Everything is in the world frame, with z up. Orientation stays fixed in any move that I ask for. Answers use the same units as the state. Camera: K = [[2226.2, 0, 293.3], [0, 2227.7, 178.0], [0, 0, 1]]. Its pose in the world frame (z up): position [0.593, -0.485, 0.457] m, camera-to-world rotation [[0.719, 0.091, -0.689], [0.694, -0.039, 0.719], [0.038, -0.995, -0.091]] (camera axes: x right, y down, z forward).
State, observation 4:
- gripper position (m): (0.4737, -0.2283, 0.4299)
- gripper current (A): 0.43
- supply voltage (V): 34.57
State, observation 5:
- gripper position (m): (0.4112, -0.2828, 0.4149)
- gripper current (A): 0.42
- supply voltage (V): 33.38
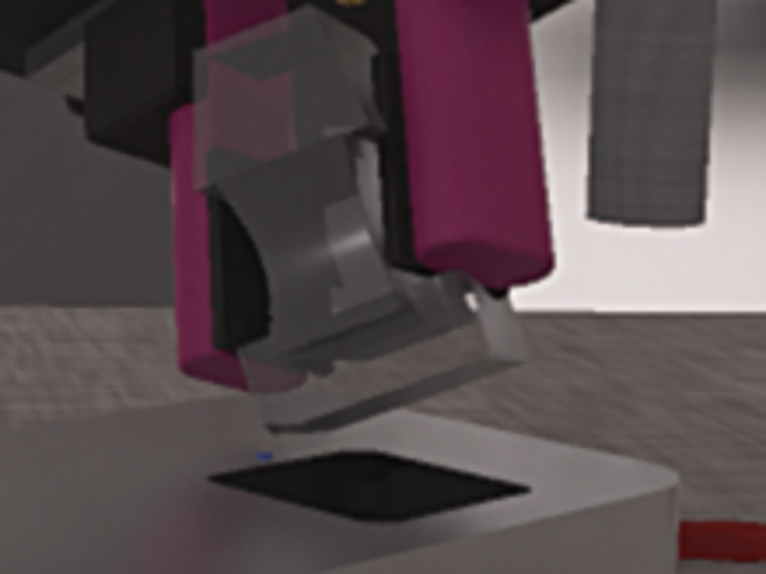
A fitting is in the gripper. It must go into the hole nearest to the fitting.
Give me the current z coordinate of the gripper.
0.4149
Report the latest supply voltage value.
33.38 V
